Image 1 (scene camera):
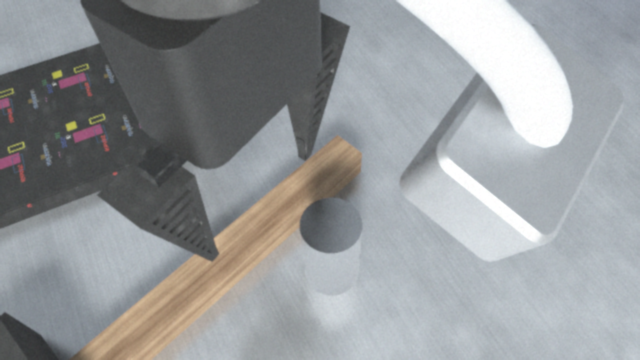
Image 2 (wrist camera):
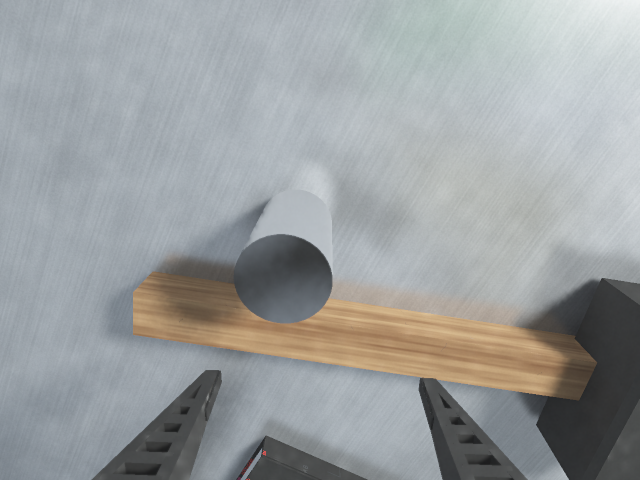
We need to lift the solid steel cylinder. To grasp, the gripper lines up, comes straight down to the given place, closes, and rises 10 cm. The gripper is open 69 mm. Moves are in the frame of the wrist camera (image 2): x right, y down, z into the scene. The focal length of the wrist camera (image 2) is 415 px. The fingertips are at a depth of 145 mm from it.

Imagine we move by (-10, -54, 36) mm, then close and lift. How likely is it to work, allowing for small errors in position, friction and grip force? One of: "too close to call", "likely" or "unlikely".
likely

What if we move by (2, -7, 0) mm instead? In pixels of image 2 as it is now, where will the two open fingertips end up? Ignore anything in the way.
(227, 357) and (425, 364)

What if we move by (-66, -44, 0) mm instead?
(33, 250) and (230, 256)

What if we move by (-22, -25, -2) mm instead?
(156, 306) and (357, 313)

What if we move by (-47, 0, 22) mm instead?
(116, 358) and (287, 364)
